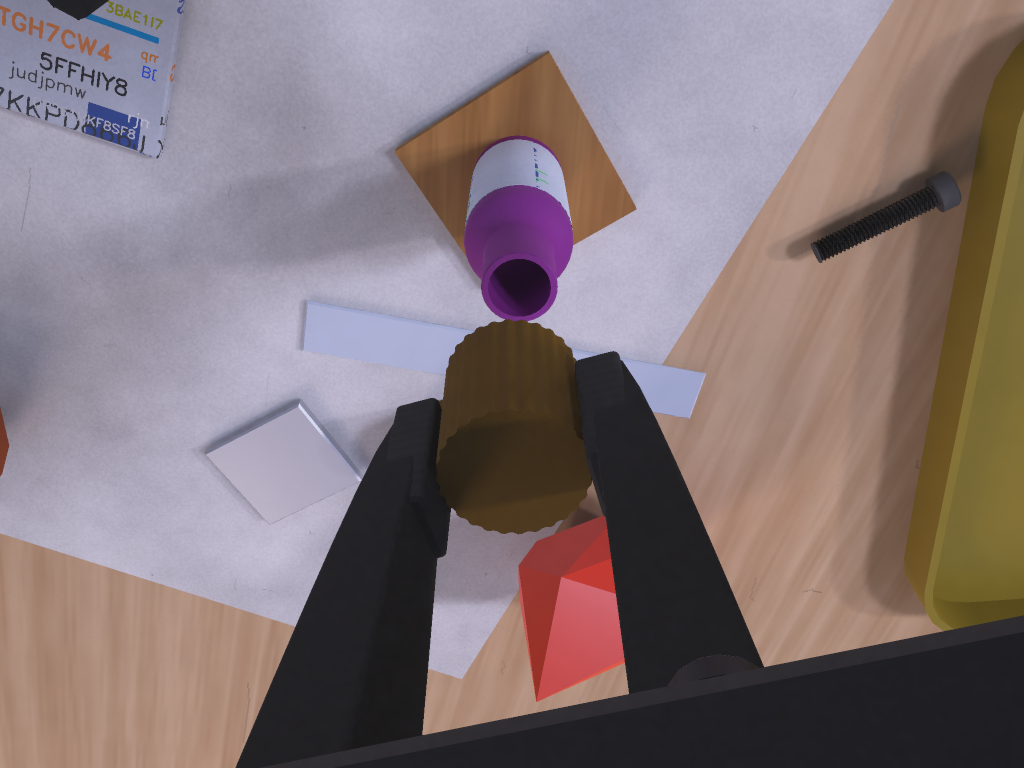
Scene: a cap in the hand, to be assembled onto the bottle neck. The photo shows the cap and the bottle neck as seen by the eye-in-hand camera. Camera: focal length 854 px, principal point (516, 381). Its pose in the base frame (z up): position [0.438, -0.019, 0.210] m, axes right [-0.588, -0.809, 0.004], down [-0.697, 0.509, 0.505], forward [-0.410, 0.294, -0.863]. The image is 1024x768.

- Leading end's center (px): (512, 378)
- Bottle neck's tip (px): (519, 288)
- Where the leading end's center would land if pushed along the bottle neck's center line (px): (512, 270)
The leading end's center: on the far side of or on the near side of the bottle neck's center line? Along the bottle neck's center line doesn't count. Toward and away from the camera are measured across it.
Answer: Near side
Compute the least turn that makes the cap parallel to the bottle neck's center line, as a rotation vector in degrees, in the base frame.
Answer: [0, 1, 0]
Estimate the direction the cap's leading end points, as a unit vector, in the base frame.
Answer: [0.03, -0.01, -1.00]
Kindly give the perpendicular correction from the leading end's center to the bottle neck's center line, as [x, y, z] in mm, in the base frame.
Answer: [-3.6, 1.1, 0.0]
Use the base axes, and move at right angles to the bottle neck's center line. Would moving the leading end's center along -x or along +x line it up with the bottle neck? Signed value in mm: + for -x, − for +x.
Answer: 3.6
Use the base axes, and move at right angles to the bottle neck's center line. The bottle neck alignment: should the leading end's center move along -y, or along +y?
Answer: +y
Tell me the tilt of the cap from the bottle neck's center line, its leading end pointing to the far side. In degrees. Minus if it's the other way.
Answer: -1
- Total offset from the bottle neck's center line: 3.8 mm
